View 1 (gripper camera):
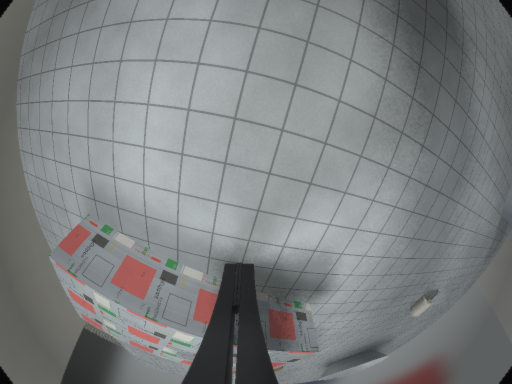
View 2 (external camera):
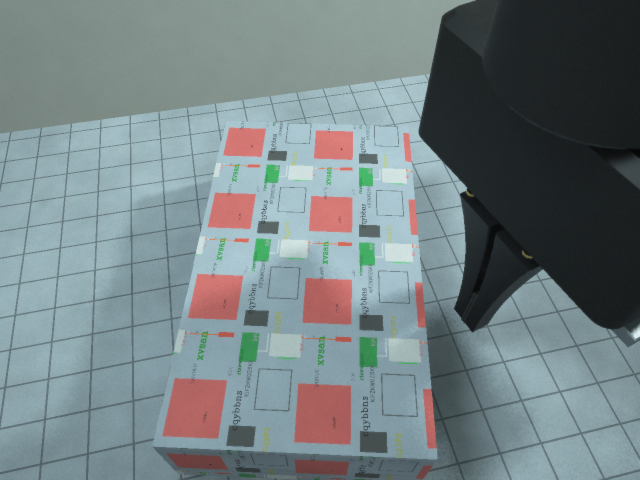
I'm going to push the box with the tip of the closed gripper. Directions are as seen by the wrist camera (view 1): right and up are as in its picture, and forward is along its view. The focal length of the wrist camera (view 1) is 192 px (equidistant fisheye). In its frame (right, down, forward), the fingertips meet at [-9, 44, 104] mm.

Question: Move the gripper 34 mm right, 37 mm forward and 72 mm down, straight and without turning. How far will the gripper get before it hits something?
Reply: About 34 mm

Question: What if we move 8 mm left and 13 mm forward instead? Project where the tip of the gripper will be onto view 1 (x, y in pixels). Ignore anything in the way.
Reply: [228, 260]

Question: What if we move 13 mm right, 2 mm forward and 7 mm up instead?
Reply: [262, 255]

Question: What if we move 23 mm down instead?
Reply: [241, 301]
